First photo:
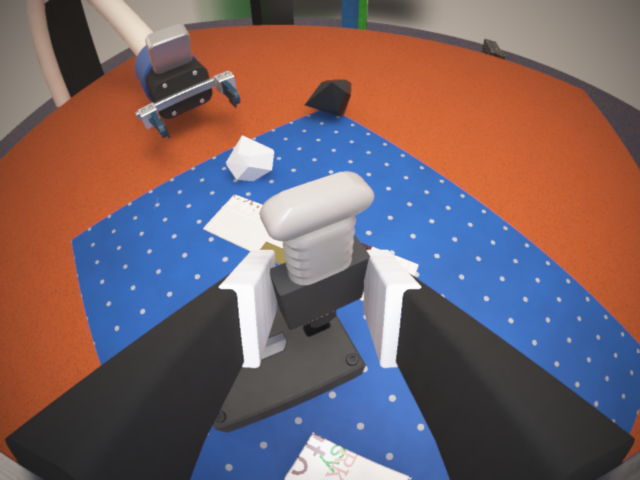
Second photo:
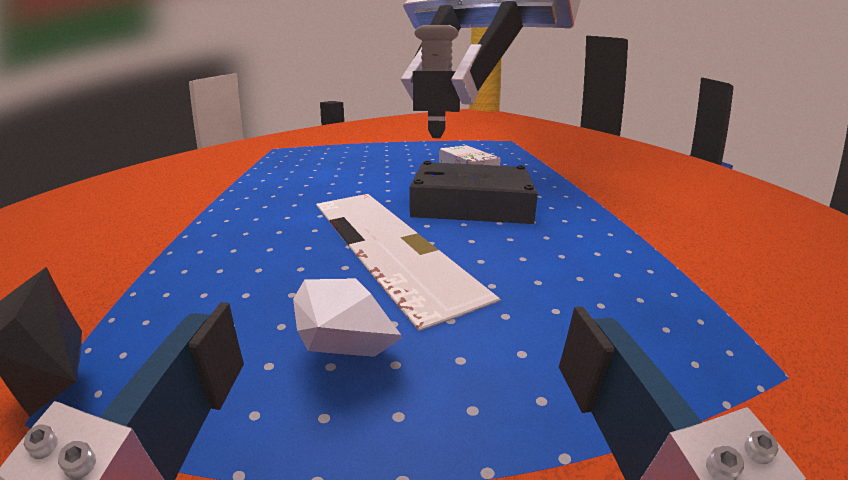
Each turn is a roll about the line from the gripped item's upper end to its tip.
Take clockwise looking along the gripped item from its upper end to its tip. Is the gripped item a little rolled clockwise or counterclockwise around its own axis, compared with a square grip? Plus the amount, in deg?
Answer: Counterclockwise, 26°
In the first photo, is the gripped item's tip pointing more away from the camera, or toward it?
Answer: Away
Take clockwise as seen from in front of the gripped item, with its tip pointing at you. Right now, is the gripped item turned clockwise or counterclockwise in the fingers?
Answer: Clockwise
